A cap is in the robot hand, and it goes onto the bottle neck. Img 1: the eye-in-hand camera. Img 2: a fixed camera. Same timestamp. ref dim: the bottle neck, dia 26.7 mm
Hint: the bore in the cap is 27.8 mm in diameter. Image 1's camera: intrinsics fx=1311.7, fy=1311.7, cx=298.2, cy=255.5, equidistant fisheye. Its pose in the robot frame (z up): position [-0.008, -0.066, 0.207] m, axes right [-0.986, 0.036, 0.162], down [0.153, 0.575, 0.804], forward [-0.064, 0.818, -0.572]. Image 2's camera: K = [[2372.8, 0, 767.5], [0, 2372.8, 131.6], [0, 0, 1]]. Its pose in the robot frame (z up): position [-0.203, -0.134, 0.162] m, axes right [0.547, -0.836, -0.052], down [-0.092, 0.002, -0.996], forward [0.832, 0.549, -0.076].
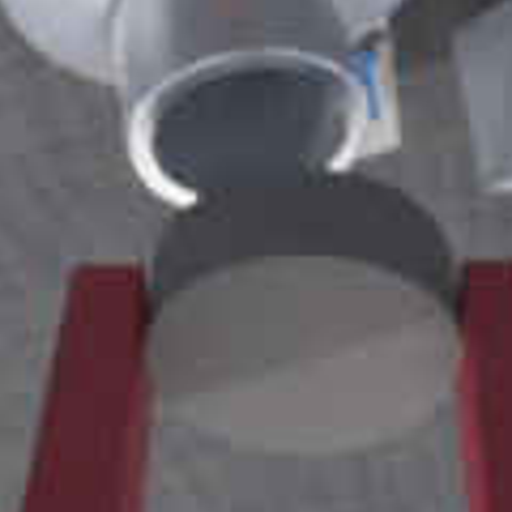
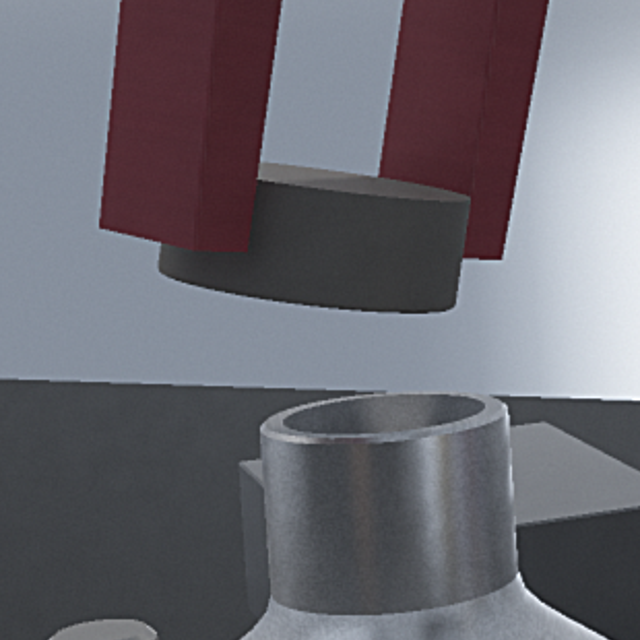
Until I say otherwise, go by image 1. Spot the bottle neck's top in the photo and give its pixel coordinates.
(250, 138)

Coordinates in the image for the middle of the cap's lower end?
(302, 275)

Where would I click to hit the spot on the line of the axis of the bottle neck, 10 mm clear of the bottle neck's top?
(263, 210)

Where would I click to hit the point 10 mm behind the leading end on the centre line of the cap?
(303, 348)

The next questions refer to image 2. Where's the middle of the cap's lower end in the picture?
(308, 288)

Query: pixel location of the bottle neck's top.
(384, 413)

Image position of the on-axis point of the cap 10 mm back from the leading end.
(321, 197)

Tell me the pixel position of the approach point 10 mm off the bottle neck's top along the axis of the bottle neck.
(378, 322)

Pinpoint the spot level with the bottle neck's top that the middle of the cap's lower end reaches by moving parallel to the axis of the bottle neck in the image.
(316, 414)

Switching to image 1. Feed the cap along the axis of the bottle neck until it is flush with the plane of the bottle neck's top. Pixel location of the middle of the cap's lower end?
(282, 174)

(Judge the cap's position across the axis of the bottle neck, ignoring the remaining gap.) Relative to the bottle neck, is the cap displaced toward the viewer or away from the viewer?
Away from the viewer

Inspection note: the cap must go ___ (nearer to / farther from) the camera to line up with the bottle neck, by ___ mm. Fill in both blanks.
Nearer to, 7.2 mm

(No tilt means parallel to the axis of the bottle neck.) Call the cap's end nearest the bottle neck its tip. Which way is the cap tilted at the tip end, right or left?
Right

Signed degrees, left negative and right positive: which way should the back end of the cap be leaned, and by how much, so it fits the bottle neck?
+8°

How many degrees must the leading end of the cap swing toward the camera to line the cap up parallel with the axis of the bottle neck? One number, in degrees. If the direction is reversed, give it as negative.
8

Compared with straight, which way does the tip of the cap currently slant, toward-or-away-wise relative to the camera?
Away from the camera
